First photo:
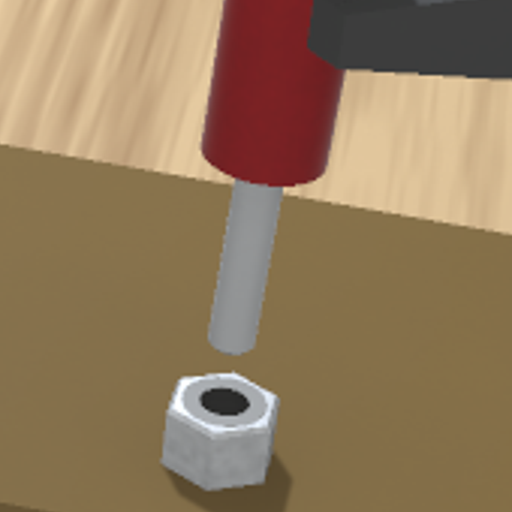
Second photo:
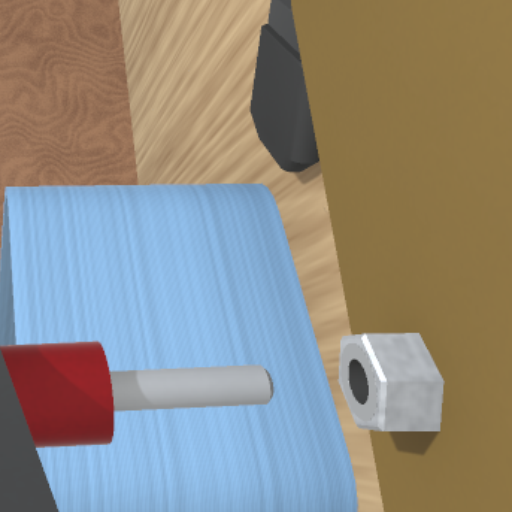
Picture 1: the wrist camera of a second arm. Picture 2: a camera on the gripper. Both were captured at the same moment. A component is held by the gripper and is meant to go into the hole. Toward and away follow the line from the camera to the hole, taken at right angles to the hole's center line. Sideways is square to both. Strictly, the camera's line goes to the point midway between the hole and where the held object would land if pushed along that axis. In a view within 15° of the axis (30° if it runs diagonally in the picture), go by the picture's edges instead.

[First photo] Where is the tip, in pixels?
[230, 346]
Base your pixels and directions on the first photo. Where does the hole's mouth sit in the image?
[224, 402]
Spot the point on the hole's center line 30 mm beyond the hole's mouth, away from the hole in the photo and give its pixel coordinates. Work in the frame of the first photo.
[265, 92]
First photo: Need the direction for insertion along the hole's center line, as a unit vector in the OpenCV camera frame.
[-0.09, 0.77, 0.63]
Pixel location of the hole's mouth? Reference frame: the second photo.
[358, 381]
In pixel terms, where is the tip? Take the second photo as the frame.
[268, 384]
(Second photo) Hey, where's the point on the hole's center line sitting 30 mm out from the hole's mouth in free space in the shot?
[68, 383]
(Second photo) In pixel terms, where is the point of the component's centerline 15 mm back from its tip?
[130, 390]
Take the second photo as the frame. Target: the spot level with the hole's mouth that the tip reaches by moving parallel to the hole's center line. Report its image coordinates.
[343, 383]
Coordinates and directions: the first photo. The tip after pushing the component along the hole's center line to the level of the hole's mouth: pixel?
[219, 425]
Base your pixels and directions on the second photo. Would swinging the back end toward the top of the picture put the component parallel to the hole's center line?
Yes
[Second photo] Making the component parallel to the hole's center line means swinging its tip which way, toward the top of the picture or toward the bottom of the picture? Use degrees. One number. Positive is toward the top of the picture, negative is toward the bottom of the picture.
-2
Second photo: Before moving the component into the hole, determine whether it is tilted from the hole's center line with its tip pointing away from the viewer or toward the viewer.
Away
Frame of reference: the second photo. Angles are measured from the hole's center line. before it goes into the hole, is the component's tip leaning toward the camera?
no
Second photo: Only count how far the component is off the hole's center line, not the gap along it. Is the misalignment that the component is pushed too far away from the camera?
Yes
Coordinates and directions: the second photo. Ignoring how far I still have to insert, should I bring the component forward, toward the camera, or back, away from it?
I should bring it forward.
